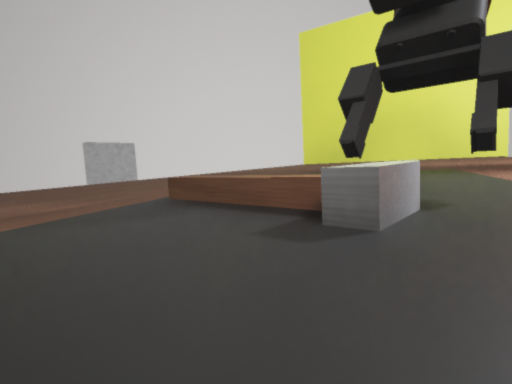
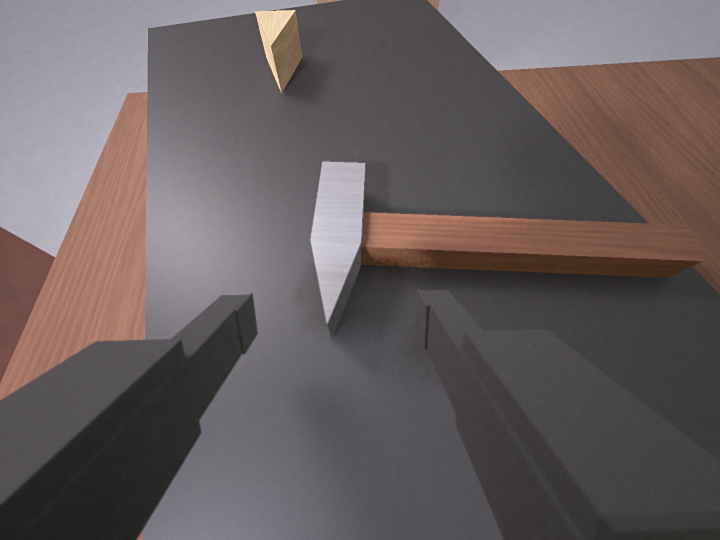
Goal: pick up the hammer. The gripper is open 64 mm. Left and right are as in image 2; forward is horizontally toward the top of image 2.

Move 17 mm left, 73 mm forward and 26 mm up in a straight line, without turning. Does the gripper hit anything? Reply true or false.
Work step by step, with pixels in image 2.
Path of the gripper's tip: [336, 311] to [299, 134]
Height above the table: 33 mm to 58 mm
Nothing is in the way.
Answer: false
